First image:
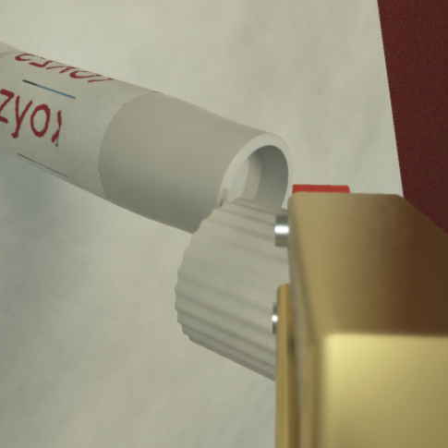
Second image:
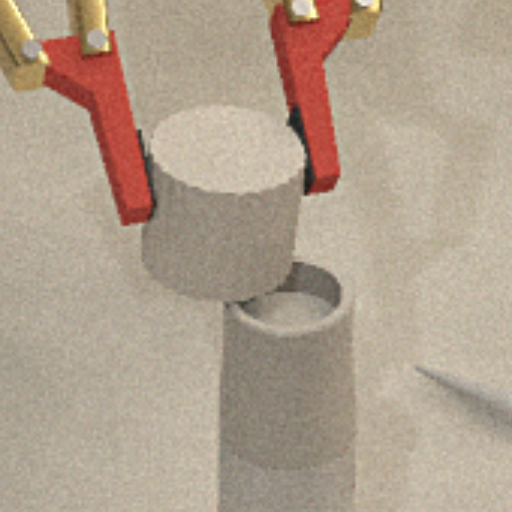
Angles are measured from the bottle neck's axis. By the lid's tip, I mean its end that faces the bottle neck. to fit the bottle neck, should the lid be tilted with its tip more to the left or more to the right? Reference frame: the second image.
right
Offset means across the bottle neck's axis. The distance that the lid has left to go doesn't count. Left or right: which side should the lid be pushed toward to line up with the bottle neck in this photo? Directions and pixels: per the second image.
right
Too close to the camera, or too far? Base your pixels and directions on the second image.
Too far.
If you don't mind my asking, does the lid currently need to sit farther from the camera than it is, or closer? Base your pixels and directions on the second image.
closer
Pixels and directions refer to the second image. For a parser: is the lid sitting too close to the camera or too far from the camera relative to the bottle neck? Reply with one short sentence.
It is too far from the camera.
